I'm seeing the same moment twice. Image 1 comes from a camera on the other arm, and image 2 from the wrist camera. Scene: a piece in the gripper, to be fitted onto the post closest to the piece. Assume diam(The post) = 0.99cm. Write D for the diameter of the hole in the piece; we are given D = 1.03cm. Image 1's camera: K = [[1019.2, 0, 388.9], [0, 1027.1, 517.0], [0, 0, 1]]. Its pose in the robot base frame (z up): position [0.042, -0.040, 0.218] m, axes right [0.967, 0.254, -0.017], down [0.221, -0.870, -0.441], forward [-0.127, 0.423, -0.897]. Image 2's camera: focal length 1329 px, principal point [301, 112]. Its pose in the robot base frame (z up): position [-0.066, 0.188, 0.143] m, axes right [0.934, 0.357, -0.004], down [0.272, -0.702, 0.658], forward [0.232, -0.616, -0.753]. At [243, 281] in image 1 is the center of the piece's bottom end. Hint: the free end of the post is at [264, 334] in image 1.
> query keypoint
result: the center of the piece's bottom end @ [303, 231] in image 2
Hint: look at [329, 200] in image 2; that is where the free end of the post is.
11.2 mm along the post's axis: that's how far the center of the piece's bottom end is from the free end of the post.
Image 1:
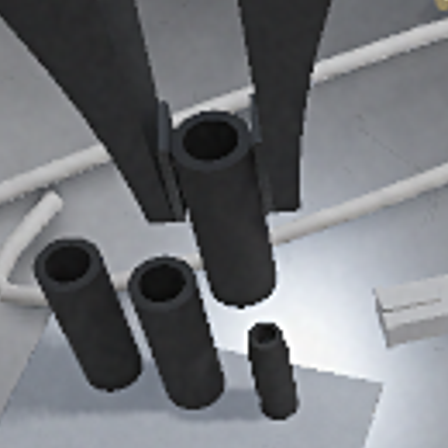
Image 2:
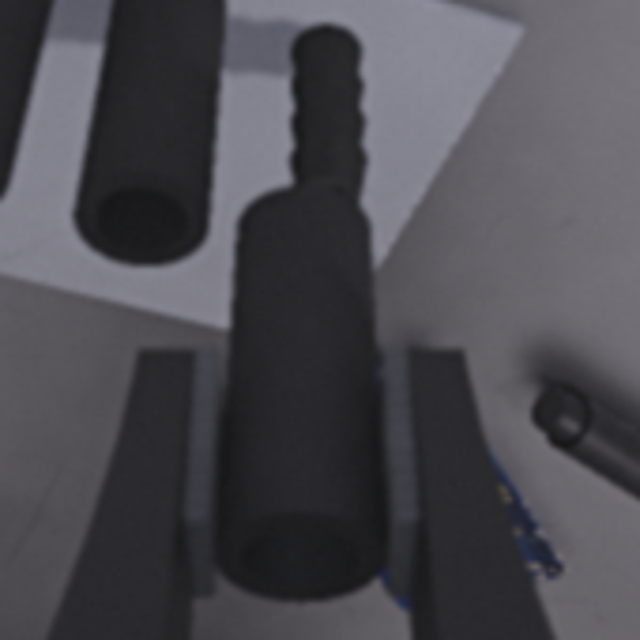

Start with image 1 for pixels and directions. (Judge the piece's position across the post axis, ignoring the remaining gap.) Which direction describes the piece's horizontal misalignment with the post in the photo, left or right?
Left

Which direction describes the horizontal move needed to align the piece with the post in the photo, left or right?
Right

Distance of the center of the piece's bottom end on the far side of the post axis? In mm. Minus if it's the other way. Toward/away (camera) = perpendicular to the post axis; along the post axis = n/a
6.7

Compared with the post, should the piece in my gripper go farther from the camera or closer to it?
It should go closer to the camera.
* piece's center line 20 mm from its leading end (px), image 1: [228, 215]
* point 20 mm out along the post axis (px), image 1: [252, 276]
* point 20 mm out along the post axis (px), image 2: [331, 331]
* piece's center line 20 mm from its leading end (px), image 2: [302, 379]
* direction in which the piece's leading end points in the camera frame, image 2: [0.01, -0.66, 0.75]
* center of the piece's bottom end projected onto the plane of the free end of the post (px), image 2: [304, 161]
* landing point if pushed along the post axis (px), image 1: [250, 313]

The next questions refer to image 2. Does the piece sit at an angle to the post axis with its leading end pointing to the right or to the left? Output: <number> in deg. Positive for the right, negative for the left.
0.3
